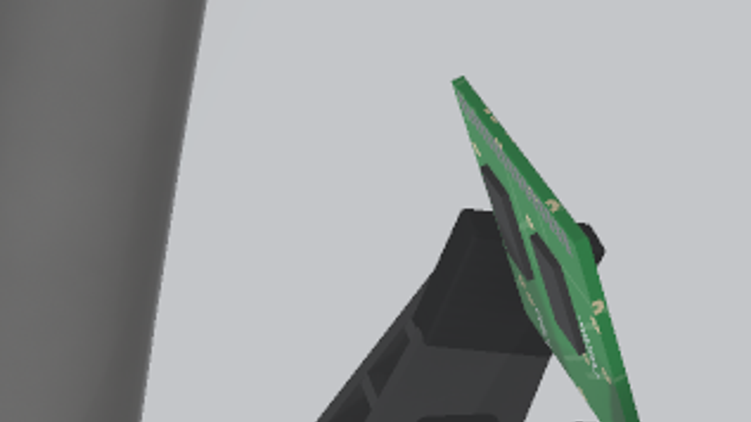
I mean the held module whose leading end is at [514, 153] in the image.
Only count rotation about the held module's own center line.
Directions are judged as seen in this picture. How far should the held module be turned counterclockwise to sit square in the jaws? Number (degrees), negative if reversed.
-5
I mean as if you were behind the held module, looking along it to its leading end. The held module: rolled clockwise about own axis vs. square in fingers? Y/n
Yes
